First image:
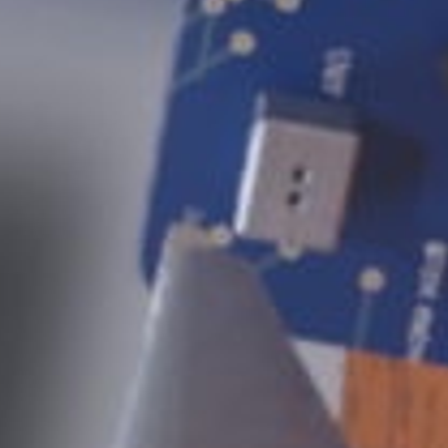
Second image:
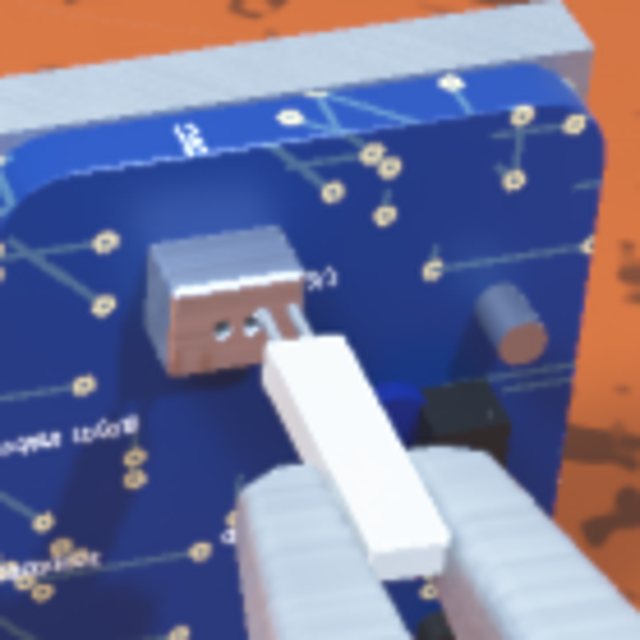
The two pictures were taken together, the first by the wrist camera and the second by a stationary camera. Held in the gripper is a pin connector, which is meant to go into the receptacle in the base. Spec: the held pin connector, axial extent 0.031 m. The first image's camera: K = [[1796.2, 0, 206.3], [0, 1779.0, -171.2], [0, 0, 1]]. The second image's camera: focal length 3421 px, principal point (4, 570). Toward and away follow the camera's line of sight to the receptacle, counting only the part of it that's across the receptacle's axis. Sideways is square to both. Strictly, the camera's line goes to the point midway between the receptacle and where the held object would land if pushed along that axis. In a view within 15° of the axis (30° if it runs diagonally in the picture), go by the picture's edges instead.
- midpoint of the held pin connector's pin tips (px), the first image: (190, 225)
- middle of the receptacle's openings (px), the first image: (297, 188)
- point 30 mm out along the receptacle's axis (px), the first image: (296, 367)
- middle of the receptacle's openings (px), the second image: (237, 326)
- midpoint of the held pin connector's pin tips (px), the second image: (277, 311)
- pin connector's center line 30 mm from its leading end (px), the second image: (402, 550)
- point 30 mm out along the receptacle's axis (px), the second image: (356, 557)
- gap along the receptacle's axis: 0.0101 m
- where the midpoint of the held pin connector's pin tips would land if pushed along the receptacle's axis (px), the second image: (238, 238)
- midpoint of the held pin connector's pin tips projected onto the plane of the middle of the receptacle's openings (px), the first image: (197, 173)
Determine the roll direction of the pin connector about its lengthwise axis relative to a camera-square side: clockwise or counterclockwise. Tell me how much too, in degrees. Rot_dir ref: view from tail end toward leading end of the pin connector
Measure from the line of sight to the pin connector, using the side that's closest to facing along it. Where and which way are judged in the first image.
Unclear from this view: somewhere between 26° clockwise and 2° counterclockwise. A closer look or another angle would help.
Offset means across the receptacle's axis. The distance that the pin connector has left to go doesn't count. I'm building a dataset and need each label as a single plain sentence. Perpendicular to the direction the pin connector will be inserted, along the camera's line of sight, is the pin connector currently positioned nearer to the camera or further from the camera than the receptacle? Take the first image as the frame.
It is positioned nearer to the camera.
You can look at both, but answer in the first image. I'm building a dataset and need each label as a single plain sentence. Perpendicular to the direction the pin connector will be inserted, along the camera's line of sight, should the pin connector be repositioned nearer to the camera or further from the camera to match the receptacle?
It should be repositioned further from the camera.
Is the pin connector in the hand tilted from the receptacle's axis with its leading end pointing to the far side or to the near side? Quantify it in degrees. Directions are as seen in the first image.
Can't tell exactly from this view: somewhere between 26° to the near side and 9° to the far side. A closer look or another angle would help.
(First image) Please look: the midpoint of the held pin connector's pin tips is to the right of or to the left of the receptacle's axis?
left
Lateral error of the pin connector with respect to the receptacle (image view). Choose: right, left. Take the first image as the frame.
Left
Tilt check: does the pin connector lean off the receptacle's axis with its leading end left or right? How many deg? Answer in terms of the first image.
Unclear from this view: somewhere between 8° left and 27° right. I'd look again from closer, or from another side.
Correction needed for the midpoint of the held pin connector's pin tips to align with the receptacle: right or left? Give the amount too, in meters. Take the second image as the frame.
left, 0.0034 m
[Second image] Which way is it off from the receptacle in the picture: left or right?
Right
